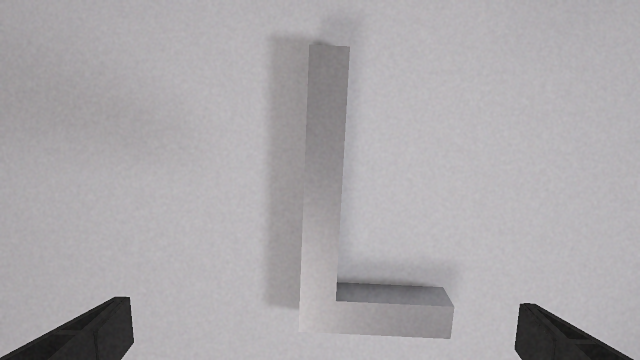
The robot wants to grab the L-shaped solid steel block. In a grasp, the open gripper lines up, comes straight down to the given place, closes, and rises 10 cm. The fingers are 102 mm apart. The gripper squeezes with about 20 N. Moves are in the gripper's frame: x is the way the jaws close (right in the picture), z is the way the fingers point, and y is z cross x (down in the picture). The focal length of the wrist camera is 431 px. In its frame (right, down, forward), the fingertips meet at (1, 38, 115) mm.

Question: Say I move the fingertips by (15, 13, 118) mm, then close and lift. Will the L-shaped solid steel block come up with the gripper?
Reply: Yes.

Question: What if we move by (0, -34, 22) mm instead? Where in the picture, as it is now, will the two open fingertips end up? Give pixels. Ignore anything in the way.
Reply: (155, 176) and (497, 181)
